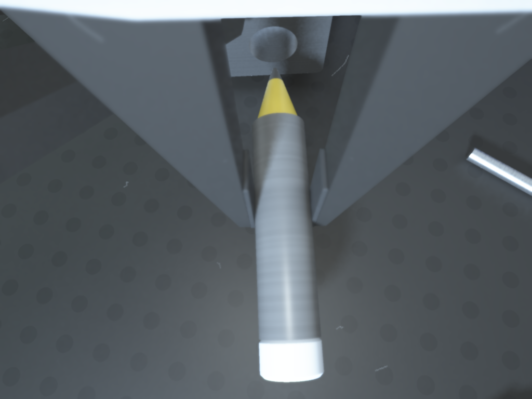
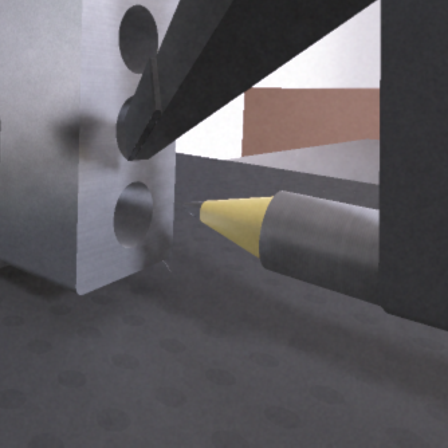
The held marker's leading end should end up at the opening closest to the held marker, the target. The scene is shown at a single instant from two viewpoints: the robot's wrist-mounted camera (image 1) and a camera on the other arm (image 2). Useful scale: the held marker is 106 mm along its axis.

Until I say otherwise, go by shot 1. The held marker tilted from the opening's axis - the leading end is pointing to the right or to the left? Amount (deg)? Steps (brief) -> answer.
Leading end at (274, 69)
50 mm back along its center line: (281, 194)
If it were straight, that would be at (282, 192)
The difference has a component of 0.4 px to the left
At about 2.97 px/mm, that's 0.4 / 2.97 = 0.1 mm
Its tail end leans asin(0.1 / 50) = 0° that way
=> 0°
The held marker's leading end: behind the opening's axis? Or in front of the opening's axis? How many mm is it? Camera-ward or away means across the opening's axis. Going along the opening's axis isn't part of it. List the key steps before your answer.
Shot 1: leading end at (274, 69), opening at (273, 45)
Shot 2: leading end at (184, 206), opening at (134, 214)
Let g be the gap along the axis, d the offset away from shot 1's camera, and s the offset to the right in shot 1
s ≈ 0.1 mm
In shot 1 it looks 8.3 mm out along the axis: 0.74 g + 0.68 d = 8.3
In shot 2 it looks -5.4 mm across the axis (down is positive): 0.94 d - 0.33 s = -5.4
Solving: g = 16.5 mm, d = -5.7 mm
=> 5.7 mm in front
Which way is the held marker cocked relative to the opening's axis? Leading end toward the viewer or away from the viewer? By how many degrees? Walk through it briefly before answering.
If it were straight, the held marker would be seen about 51° from end-on
It's seen about 54° from end-on
Its tail end leans 54 - 51 = 3° away from the viewer, so its leading end points toward the viewer
=> 3° toward
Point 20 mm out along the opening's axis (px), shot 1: (275, 86)
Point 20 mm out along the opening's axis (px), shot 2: (195, 229)
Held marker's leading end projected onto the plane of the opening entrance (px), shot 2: (134, 195)
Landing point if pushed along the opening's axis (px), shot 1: (272, 35)
